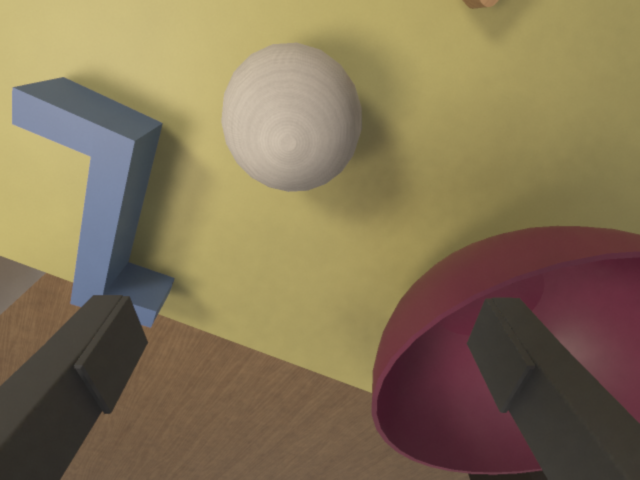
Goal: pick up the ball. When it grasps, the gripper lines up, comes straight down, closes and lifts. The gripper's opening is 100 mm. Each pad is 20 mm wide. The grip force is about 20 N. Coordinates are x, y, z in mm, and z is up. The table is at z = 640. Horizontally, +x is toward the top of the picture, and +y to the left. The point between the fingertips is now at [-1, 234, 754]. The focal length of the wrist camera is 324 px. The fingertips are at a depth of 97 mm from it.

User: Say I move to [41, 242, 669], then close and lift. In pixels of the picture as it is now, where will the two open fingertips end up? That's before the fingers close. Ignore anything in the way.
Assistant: [179, 107] and [404, 112]

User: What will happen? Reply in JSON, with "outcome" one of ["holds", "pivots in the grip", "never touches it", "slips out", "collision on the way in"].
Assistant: {"outcome": "holds"}

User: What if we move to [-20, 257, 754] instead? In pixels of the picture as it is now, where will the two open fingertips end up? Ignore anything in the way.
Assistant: [87, 360] and [393, 360]

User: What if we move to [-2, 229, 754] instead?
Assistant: [157, 320] and [490, 322]
